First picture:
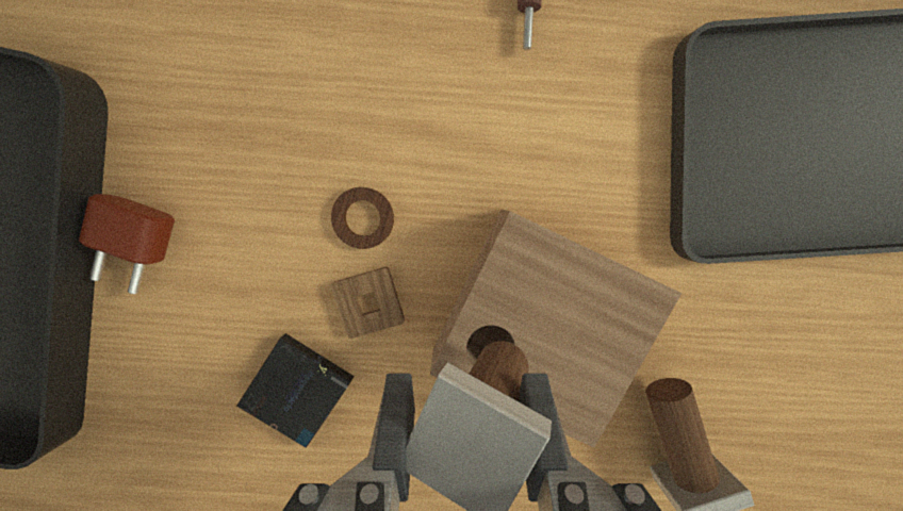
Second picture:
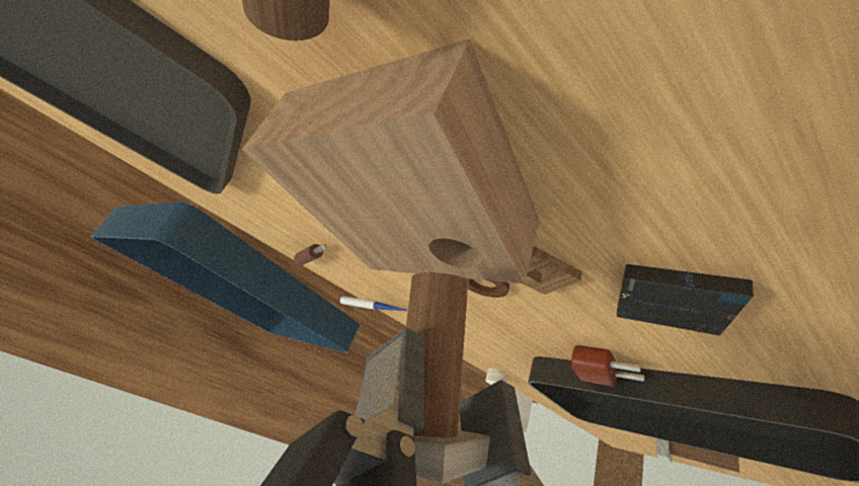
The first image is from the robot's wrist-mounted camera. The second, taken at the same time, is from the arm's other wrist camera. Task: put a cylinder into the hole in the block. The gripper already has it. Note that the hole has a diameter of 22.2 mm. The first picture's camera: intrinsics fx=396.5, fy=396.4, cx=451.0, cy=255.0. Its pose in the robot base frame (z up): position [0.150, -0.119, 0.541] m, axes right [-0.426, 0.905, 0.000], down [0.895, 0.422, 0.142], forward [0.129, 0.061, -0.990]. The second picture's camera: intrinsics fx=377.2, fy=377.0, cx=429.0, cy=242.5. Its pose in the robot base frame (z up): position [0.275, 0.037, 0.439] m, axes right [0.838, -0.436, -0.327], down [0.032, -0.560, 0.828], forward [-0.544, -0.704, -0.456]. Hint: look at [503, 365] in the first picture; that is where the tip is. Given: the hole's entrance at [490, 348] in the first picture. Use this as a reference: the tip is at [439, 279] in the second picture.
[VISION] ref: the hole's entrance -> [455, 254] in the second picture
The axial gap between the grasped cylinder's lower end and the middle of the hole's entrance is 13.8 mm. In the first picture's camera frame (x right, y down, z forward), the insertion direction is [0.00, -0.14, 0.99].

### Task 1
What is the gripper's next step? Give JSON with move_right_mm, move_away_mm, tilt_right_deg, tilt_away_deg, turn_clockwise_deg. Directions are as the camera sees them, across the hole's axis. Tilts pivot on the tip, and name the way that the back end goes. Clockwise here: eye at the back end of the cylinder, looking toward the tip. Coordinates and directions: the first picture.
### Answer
{"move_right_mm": -3.1, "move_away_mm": -2.7, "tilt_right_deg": 16, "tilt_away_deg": 5, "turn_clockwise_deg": 0}
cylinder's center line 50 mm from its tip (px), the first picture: [475, 433]
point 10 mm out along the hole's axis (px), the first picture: [493, 357]
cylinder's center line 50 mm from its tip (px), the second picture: [425, 429]
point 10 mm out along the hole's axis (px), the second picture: [447, 276]
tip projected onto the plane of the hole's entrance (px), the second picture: [451, 248]
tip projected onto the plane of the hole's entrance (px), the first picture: [499, 352]
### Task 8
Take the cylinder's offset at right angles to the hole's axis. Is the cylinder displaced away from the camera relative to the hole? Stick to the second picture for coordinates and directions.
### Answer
No
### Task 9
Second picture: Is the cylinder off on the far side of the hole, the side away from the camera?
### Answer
No
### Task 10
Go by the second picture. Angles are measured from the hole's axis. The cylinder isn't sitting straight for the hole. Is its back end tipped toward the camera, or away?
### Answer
Away
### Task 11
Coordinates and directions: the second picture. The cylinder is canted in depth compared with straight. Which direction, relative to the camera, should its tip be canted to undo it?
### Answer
Away from the camera
